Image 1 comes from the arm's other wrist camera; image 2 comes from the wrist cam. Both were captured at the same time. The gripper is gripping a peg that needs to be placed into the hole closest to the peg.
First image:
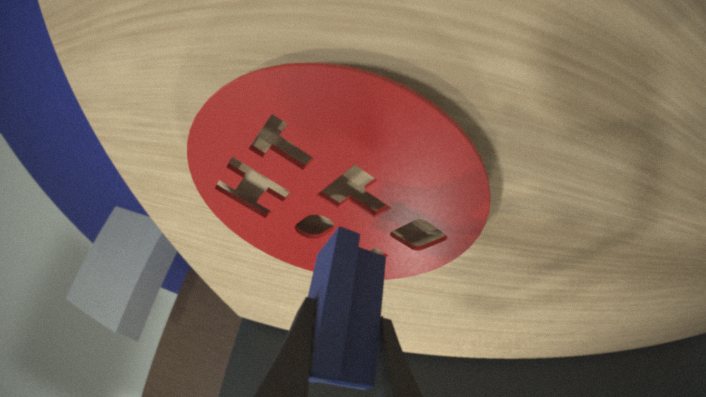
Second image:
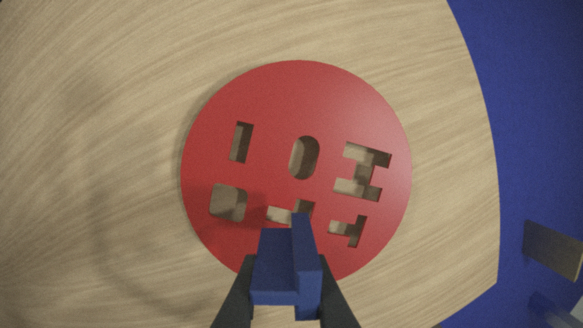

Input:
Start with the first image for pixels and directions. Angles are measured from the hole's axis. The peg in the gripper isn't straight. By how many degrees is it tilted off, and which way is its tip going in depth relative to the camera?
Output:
3°, tip away from the camera
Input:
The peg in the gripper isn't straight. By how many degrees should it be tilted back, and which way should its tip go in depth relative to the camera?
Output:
3°, tip toward the camera
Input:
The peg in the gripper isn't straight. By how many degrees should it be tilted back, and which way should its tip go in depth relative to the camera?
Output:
3°, tip toward the camera
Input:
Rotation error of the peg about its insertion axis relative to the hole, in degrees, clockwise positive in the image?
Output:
-14
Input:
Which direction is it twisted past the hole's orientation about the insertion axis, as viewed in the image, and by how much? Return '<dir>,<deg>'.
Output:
counterclockwise,14
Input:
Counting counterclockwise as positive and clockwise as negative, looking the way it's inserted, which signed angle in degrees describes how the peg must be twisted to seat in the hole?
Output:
-14°
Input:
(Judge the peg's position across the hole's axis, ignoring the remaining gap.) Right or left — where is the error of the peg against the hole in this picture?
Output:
Right
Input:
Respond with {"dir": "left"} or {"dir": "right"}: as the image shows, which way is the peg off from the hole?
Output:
{"dir": "right"}
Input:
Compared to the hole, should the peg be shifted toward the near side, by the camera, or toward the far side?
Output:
Toward the near side, 1.9 mm.
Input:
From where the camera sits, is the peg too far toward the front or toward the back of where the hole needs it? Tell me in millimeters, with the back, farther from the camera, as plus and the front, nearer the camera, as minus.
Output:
+1.9 mm
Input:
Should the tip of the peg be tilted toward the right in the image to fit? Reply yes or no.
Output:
yes
